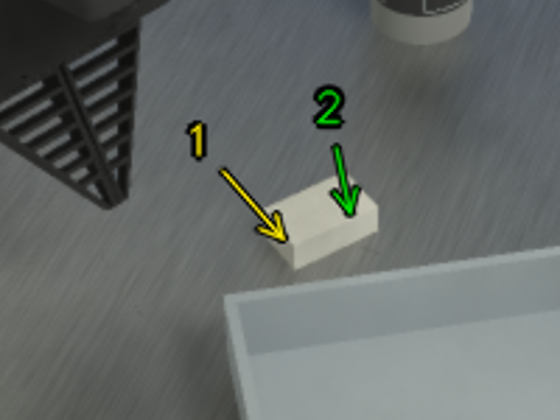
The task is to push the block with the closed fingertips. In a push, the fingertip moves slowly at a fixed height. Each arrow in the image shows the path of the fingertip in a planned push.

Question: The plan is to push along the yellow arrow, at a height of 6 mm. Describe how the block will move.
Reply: It slides, and turns counterclockwise by about 25° (seen from above).
